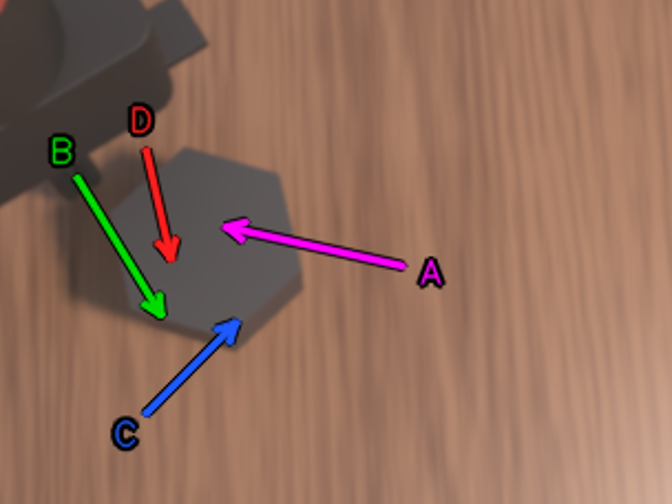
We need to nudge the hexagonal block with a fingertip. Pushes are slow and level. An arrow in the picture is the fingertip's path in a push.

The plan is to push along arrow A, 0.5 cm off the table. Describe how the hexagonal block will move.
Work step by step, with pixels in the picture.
The push goes from (402, 265) to (226, 227).
In the picture, it goes mostly left.
The center of mass is at (211, 252). Projected to the push's height, it's at (214, 261).
The push's line passes above the center of mass.
Pushing left, above the center of mass, turns it counterclockwise.
Answer: It slides, and turns counterclockwise by about 20° (seen from above).
